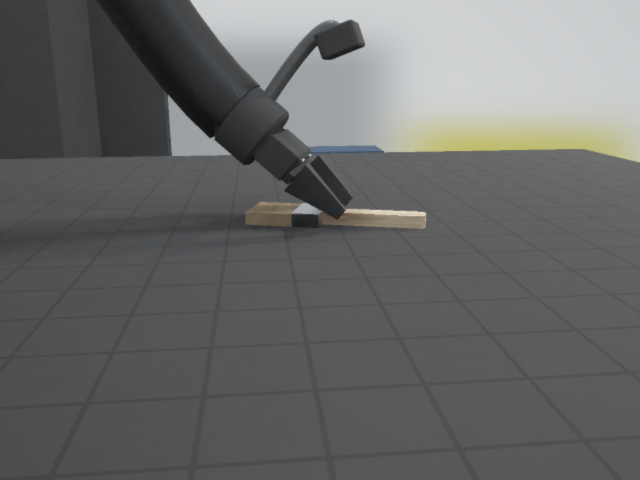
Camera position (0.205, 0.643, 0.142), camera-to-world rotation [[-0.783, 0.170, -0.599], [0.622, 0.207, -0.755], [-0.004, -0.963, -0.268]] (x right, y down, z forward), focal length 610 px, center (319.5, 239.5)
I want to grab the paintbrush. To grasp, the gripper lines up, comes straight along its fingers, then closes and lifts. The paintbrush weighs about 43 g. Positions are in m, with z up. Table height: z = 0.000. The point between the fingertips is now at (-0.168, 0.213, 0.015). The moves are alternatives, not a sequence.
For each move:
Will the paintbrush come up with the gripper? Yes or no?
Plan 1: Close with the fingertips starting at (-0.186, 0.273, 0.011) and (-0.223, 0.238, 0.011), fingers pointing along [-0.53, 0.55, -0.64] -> Yes
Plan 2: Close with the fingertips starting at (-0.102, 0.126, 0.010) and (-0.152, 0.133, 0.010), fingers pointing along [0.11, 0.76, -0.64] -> No
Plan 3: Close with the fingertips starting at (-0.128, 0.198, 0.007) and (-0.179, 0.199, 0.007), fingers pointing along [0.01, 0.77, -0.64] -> No
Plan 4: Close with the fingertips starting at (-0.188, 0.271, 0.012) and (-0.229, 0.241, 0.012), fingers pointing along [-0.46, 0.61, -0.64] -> Yes
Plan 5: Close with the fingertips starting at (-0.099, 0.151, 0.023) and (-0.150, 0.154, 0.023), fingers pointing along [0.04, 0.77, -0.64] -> No
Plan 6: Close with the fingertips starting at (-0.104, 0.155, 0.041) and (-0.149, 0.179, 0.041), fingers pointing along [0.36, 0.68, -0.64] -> No
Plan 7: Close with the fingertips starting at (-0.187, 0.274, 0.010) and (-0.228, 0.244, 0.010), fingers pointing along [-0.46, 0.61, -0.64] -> Yes
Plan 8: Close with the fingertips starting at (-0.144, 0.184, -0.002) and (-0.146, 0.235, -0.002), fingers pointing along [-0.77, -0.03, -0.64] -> No
